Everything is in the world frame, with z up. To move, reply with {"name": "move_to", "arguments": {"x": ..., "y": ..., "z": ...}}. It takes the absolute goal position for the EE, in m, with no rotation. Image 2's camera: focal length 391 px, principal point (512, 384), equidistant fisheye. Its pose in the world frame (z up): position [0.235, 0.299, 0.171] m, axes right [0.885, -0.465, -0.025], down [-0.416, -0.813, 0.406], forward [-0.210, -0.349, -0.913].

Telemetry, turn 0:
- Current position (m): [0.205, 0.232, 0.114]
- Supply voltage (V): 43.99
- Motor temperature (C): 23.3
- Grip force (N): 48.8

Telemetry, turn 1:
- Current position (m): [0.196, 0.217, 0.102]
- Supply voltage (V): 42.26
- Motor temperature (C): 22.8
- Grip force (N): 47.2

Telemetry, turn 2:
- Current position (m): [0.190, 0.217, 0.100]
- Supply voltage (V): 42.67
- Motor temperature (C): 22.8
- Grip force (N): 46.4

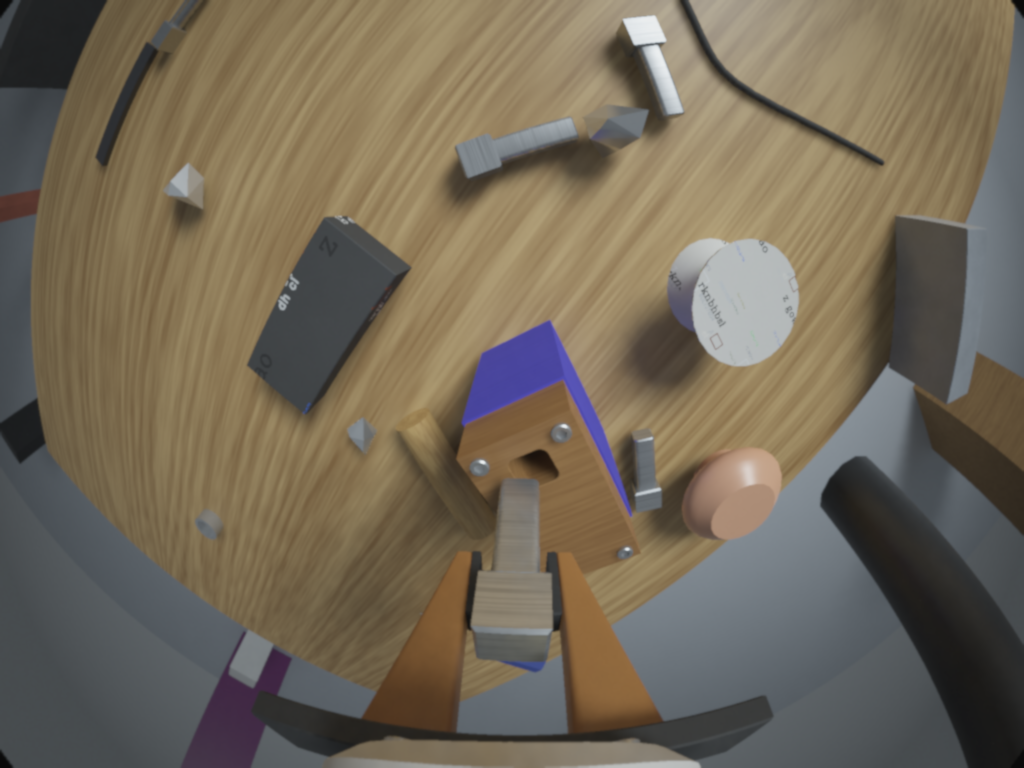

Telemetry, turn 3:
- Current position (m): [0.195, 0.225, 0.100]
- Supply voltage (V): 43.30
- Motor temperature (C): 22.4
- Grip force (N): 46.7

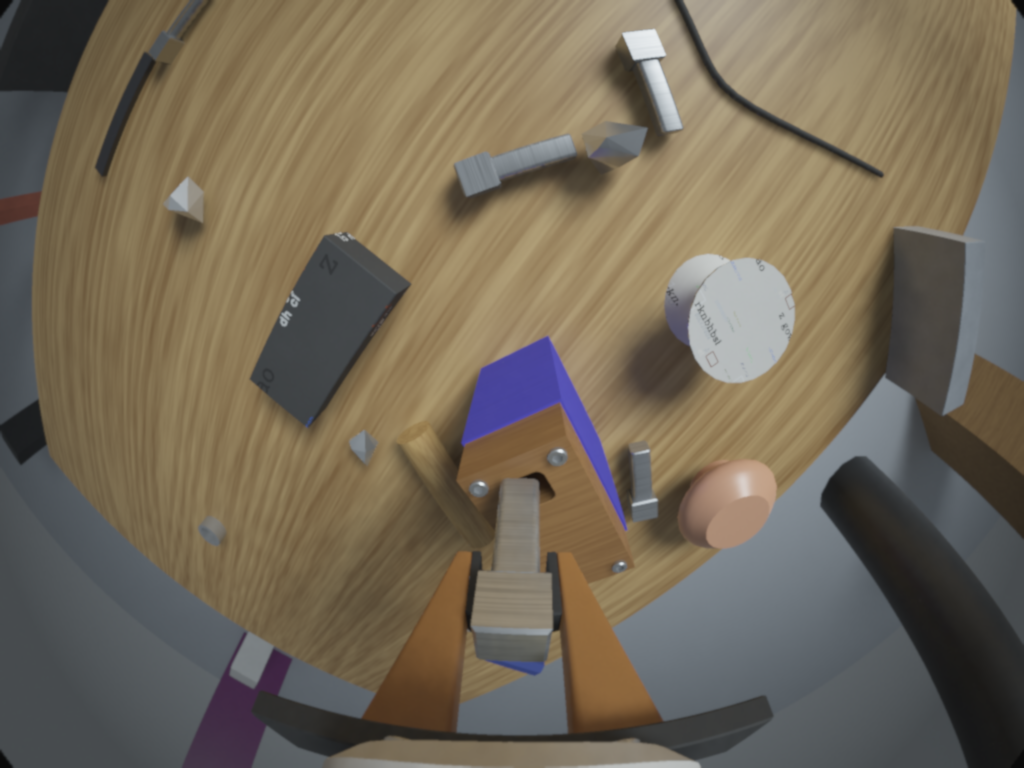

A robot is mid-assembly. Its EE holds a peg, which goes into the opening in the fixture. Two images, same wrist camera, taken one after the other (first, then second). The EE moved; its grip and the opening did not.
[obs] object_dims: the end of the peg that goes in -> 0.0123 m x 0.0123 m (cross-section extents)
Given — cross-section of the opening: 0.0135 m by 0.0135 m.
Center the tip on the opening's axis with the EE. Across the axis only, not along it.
{"name": "move_to", "arguments": {"x": 0.197, "y": 0.221, "z": 0.100}}
